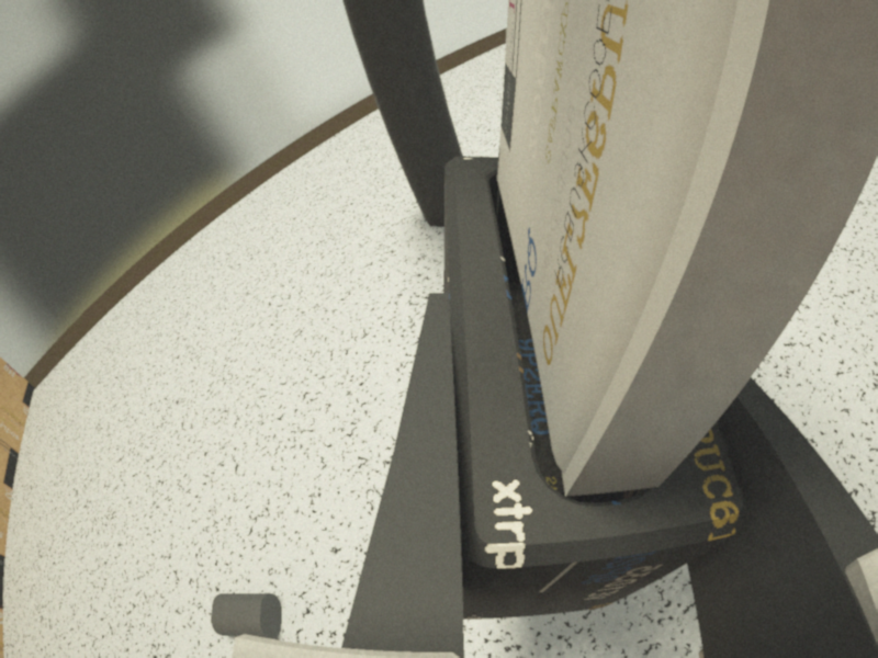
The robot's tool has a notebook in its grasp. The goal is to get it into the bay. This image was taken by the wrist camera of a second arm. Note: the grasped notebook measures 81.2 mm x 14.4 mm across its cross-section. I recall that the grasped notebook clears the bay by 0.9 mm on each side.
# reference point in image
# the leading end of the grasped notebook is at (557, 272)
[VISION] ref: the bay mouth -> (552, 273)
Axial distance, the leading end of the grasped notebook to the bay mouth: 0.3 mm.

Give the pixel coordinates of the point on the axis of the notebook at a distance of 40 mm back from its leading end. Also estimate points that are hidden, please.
(598, 41)

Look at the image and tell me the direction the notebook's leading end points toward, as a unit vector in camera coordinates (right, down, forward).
[0.00, 0.69, 0.72]

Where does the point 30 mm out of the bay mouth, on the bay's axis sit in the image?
(583, 110)

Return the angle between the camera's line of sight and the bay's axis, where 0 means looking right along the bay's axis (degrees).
52°

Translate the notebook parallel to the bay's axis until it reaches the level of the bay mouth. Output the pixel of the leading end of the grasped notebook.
(557, 273)

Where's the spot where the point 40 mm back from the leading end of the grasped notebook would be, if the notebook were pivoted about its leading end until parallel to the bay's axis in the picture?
(599, 41)

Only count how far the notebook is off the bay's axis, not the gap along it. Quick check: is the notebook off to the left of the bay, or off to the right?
It's off to the right.

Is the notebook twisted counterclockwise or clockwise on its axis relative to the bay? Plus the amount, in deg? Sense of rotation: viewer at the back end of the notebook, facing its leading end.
0°
